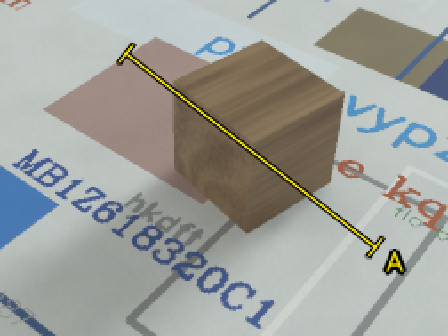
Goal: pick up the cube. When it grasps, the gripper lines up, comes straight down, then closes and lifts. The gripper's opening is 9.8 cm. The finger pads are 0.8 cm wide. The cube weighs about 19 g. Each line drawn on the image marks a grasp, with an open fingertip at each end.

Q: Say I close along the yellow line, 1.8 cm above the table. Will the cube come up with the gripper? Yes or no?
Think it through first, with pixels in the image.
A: Open fingertips: (126, 53) and (375, 247)
Way in: clear.
The fingers overlap it by 1.3 cm from their tips.
Width at the pads: 3.0 cm
Once gripped, the pads press on it head-on.
Weight: about 19 g
Center of mass: (254, 133), 0.7 cm horizontally from the middle of where it's gripped
The pads can hold that.
Answer: Yes
